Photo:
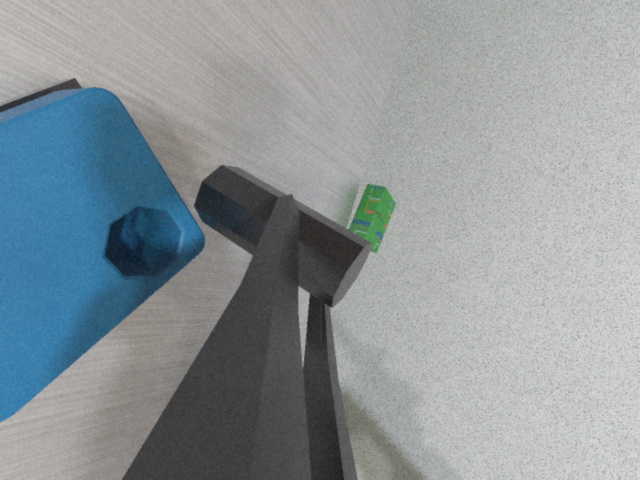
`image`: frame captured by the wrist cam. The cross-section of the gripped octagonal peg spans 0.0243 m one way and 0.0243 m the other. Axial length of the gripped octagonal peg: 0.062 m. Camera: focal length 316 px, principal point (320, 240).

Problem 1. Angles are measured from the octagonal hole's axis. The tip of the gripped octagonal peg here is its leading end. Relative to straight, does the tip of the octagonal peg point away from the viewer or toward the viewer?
toward
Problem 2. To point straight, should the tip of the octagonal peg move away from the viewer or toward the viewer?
away
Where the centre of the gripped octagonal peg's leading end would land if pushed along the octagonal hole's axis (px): (213, 192)
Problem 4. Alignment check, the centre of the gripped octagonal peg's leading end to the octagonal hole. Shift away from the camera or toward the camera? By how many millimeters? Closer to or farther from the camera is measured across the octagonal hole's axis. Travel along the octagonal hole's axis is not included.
Toward, 18 mm
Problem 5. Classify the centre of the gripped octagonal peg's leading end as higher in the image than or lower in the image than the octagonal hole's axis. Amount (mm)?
Higher, 26 mm
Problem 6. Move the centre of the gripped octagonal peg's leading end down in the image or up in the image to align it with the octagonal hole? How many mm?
Down, 26 mm
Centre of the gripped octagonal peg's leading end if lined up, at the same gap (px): (154, 246)
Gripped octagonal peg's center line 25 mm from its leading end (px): (268, 223)
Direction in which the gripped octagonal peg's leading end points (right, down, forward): [-0.82, -0.49, 0.29]
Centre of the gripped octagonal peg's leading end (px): (220, 194)
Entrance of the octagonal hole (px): (147, 243)
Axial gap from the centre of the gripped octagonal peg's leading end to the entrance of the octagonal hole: 5 mm
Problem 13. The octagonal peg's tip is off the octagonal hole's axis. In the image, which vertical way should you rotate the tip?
Down
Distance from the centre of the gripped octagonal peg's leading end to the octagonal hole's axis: 32 mm
